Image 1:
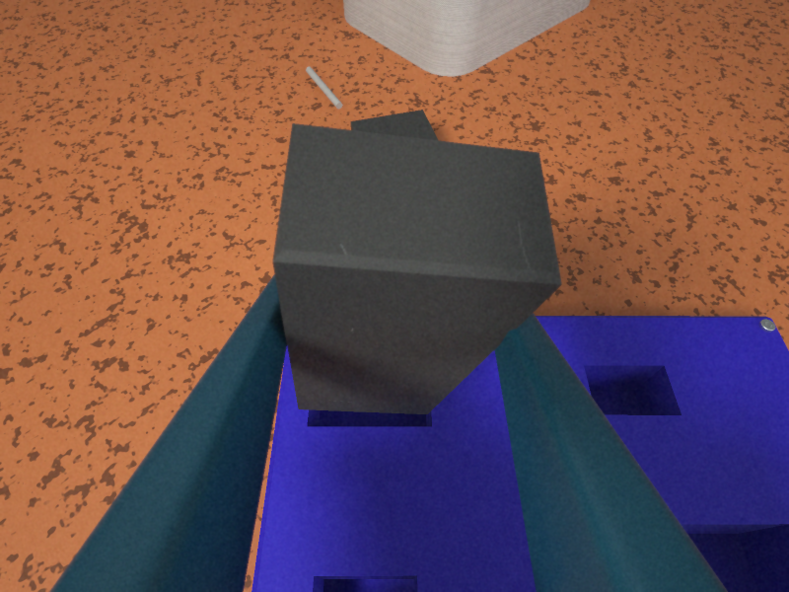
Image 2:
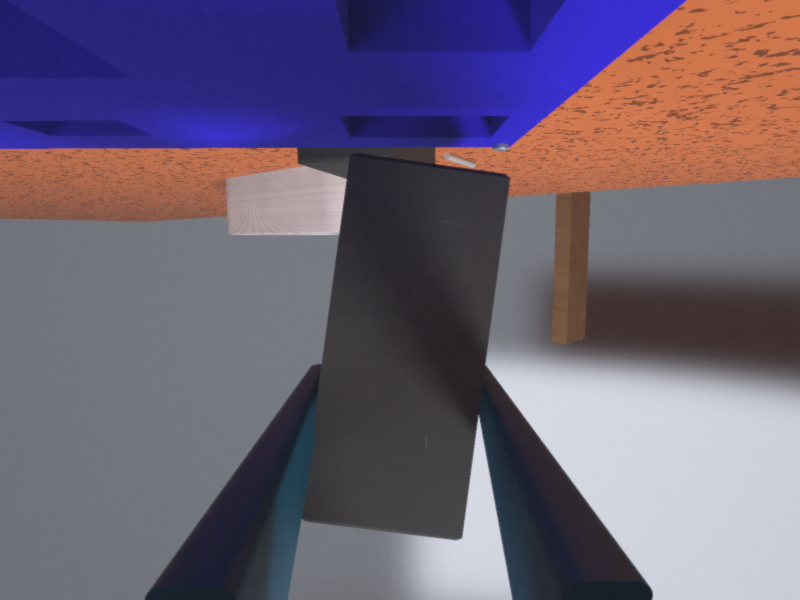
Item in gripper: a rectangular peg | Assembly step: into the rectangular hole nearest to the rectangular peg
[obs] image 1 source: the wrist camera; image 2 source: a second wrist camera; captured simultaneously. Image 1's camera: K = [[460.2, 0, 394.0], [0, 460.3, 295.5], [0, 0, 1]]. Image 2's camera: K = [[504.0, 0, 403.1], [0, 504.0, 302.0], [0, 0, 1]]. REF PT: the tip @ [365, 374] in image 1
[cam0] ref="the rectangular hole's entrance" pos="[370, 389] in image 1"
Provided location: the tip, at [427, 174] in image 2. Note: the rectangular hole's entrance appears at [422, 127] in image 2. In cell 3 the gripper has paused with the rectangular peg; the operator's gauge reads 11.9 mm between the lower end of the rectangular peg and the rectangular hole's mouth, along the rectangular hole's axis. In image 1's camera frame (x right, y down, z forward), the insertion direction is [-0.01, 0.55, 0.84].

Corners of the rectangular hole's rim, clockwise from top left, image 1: [314, 355], [428, 355], [432, 426], [307, 426]
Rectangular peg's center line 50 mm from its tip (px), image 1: [386, 310]
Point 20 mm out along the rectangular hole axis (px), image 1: [368, 364]
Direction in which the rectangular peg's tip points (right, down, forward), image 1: [-0.15, 0.43, 0.89]
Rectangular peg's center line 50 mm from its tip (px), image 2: [402, 362]
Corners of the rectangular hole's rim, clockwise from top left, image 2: [339, 116], [510, 115], [490, 137], [349, 137]
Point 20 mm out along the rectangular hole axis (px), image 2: [422, 205]
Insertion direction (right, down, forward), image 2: [-0.01, -0.99, -0.12]
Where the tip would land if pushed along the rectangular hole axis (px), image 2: [427, 127]
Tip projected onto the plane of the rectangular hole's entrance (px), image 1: [366, 388]
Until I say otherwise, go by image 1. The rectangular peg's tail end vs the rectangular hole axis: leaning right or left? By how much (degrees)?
Right, 7°
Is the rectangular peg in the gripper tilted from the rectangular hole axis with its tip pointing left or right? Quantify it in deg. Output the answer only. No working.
Left, 7°
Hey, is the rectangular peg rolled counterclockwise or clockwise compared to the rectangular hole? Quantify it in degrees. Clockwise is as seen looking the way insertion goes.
0°
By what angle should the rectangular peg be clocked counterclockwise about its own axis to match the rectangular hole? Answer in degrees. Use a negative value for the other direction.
0
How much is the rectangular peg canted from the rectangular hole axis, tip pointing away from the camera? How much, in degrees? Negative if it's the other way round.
8
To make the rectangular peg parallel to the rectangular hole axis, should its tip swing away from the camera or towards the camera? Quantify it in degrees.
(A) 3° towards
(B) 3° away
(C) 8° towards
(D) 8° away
C
